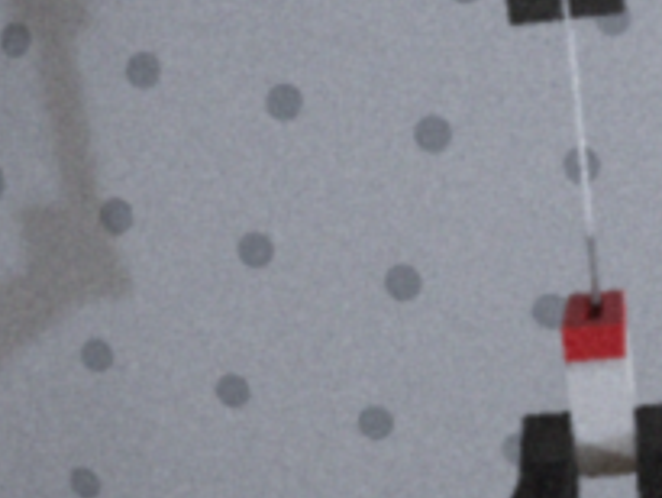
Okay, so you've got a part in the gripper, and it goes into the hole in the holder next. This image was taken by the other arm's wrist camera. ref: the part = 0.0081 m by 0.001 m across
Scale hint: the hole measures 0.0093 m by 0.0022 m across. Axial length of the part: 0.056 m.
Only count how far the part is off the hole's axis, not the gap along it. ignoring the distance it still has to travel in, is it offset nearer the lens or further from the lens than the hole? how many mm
further from the lens, 4.7 mm

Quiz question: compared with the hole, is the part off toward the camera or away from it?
Away from it
